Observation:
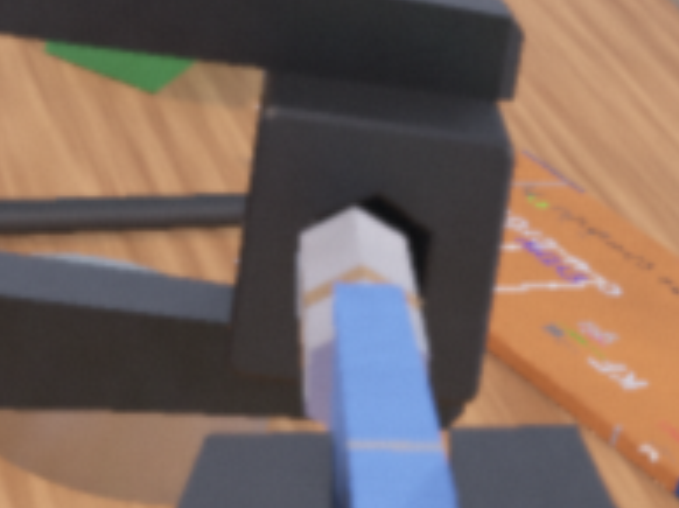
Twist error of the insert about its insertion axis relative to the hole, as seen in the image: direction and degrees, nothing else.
counterclockwise 6°
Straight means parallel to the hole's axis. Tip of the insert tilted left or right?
Left
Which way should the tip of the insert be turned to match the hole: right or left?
Right
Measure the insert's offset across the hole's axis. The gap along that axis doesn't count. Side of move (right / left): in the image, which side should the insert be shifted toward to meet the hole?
Right
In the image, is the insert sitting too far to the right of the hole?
No
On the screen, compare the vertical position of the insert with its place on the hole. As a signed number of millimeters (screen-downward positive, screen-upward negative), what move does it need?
+1.2 mm
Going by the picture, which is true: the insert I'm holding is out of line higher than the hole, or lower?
higher
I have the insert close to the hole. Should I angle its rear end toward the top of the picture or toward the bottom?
Top
